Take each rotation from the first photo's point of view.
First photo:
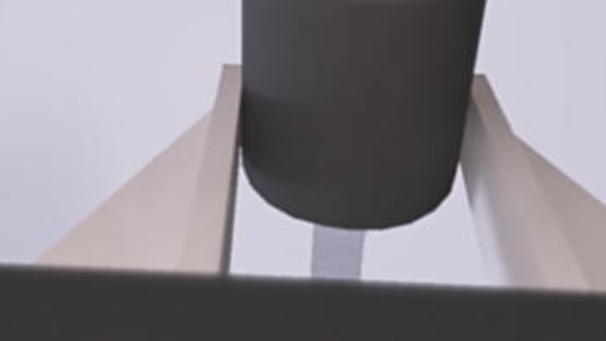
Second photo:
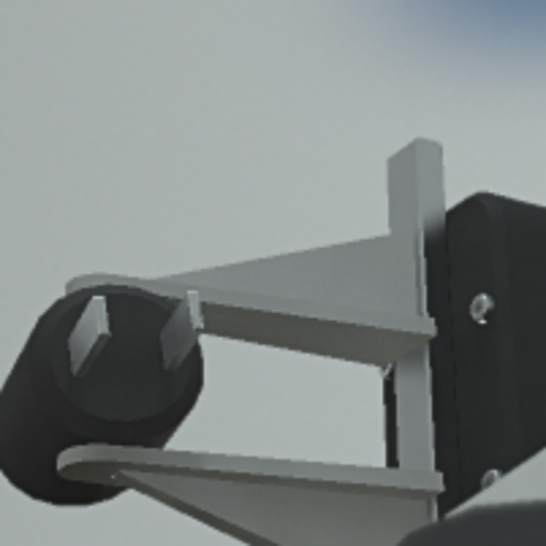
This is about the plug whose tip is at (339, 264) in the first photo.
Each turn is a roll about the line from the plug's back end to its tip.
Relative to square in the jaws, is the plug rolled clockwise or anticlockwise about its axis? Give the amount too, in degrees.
8 degrees clockwise
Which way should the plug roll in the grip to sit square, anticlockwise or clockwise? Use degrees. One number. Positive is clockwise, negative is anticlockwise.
-8
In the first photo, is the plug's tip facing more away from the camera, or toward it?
Away
